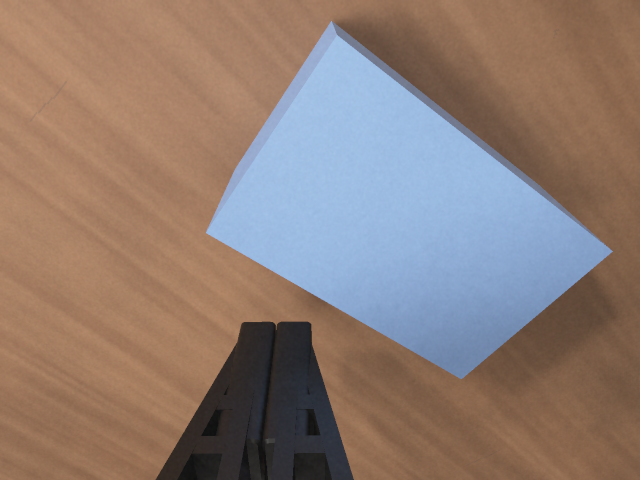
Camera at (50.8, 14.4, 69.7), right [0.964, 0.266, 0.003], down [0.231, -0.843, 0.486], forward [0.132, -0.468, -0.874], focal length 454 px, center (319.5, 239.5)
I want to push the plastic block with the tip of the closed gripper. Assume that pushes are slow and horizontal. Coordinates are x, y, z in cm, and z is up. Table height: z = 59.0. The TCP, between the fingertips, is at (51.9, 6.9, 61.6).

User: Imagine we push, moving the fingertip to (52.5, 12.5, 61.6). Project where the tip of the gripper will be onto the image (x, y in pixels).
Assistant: (379, 132)

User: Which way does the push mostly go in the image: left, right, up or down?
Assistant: up

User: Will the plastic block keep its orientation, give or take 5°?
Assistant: No

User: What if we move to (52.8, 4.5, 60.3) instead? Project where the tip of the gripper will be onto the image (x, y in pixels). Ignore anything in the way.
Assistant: (294, 386)
